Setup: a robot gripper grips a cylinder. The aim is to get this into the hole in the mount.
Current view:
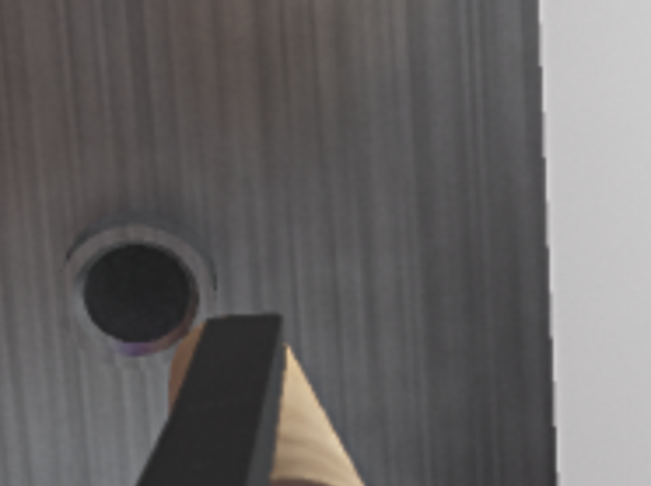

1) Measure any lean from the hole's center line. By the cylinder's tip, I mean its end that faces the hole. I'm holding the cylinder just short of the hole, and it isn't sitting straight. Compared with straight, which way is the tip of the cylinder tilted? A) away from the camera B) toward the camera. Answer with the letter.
A

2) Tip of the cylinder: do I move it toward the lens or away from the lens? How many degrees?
Toward the lens, 21°

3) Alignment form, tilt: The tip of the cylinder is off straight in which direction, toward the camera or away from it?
The tip is off straight by 21° away from the camera.

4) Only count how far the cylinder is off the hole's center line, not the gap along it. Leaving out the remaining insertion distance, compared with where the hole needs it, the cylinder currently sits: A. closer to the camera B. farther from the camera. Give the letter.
A

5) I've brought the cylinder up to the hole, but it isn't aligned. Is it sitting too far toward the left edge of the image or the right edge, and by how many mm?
The right edge, 10.4 mm
